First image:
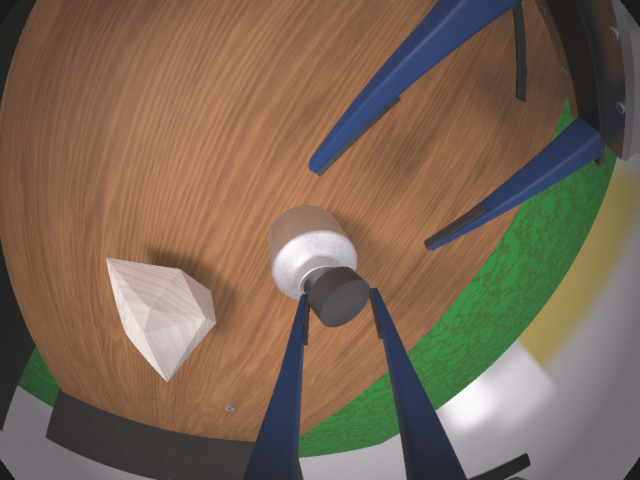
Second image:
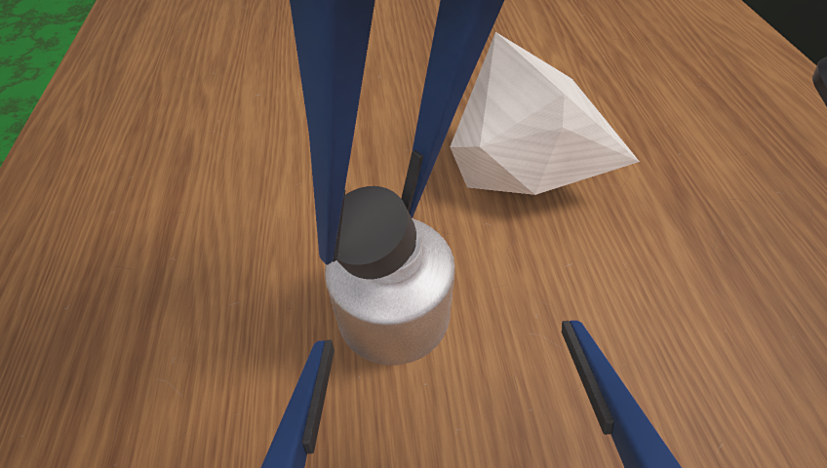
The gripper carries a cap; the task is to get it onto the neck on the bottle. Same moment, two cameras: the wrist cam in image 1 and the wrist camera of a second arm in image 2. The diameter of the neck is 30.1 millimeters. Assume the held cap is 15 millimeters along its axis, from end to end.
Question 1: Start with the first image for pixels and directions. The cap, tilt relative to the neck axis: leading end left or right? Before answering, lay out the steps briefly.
Leading end at (333, 290)
10 mm back along its center line: (342, 300)
If it were straight, that would be at (337, 301)
The difference has a component of 4.5 px right
At about 1.69 px/mm, that's 4.5 / 1.69 = 2.7 mm
Its tail end leans asin(2.7 / 10) = 16° that way, so its leading end points left
Answer: left
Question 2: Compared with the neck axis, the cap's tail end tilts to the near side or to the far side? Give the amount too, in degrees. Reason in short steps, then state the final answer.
Leading end at (333, 290)
10 mm back along its center line: (342, 300)
If it were straight, that would be at (337, 301)
The difference has a component of 1.1 px to the far side
At about 1.14 px/mm, that's 1.1 / 1.14 = 1.0 mm
Its tail end leans asin(1.0 / 10) = 6° that way, so its leading end points to the near side
Answer: far side, 6°
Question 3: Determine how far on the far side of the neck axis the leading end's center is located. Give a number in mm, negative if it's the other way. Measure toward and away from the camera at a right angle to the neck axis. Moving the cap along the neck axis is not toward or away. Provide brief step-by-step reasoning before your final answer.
The first image: leading end at (333, 290), neck at (322, 285)
The second image: leading end at (375, 240), neck at (387, 242)
Let g be the gap along the axis, d the offset away from the first image's camera, and s the offset to the right in the first image
s ≈ 4.9 mm
In the first image it looks 5.1 mm out along the axis: 0.67 g + 0.74 d - 0.02 s = 5.1
In the second image it looks -4.9 mm across the axis (right is positive): -0.76 d - 0.65 s = -4.9
Solving: g = 5.3 mm, d = 2.3 mm
Answer: 2.3
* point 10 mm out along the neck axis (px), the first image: (326, 296)
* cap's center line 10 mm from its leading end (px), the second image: (368, 229)
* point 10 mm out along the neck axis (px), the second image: (386, 228)
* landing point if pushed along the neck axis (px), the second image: (376, 247)
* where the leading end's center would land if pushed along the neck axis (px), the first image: (330, 285)
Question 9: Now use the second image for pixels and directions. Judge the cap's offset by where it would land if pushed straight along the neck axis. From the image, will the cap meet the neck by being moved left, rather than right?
No
